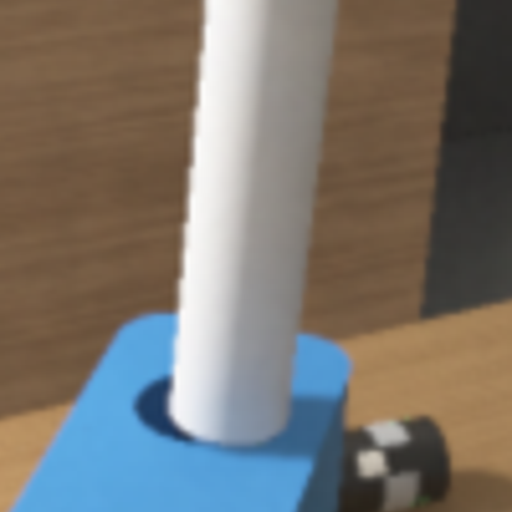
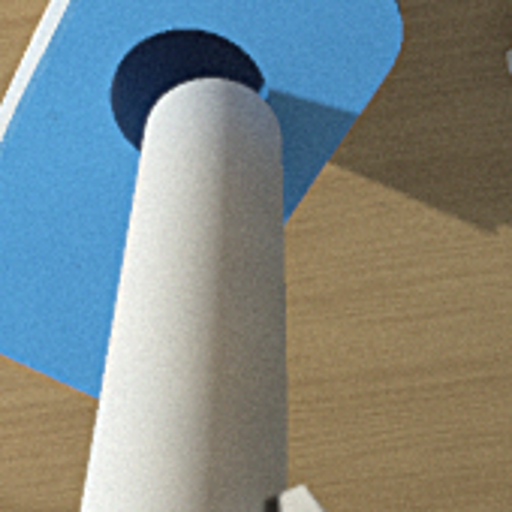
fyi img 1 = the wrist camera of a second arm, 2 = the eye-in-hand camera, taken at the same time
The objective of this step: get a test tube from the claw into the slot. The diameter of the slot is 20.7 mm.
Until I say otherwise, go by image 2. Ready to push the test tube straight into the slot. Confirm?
Not yet. Swing the test tube's rear end 2° left and 2° to the far side, pivoting on its leading end. Move the test tube 3.9 mm left and 4.3 mm to the near side. Then guide it straight in.
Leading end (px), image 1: [229, 419]
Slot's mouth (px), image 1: [201, 407]
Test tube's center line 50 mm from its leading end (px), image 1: [260, 119]
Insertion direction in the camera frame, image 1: [-0.10, 0.87, 0.49]
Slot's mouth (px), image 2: [189, 101]
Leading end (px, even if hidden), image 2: [213, 137]
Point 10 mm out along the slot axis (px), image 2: [182, 136]
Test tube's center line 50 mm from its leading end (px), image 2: [197, 358]
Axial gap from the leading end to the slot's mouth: 0.6 mm
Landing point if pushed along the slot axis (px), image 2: [213, 135]
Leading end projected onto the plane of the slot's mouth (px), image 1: [229, 422]

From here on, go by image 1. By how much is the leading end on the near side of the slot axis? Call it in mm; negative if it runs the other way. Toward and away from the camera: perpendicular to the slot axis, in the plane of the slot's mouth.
3.9

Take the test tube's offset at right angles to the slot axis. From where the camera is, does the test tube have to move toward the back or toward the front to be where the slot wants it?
back
